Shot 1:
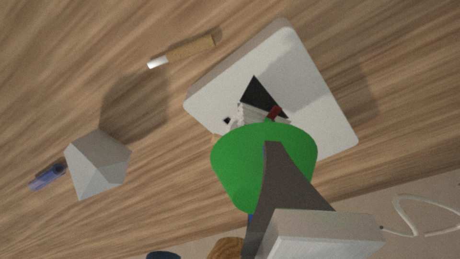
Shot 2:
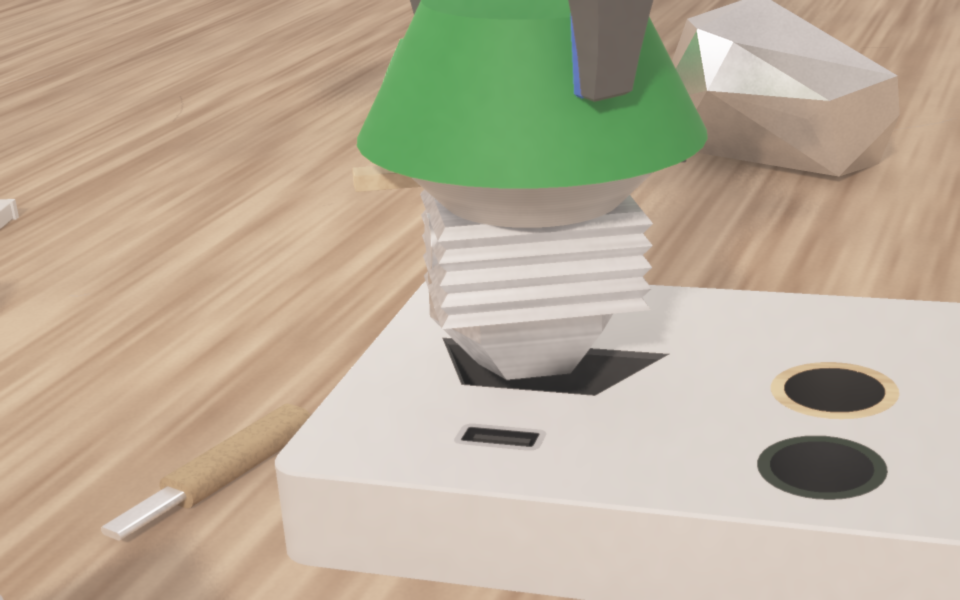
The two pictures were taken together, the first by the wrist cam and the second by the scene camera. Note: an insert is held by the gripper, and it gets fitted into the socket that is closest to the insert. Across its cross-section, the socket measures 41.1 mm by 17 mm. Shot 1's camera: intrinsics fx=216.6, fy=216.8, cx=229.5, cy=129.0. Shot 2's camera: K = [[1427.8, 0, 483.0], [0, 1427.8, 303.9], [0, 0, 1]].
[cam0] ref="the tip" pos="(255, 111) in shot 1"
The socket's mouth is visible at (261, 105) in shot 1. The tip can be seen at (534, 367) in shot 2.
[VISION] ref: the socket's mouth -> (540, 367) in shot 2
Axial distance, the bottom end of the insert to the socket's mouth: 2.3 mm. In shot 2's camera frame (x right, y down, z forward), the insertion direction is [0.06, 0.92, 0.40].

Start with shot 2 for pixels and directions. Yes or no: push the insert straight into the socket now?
No. Twist the insert 26° clockwise, as seen from its back end. Move the insert 4.8 mm away from the camera. Then slide it straight in.
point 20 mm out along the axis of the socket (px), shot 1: (264, 124)
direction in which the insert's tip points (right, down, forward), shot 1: [-0.01, -0.68, 0.73]
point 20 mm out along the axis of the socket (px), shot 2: (535, 264)
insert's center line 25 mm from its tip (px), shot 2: (532, 235)
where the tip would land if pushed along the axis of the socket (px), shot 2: (535, 379)
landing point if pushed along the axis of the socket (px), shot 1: (255, 109)
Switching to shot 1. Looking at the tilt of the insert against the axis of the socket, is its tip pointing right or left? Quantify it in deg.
1° left
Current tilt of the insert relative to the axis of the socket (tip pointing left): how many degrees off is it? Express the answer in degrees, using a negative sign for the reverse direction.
1
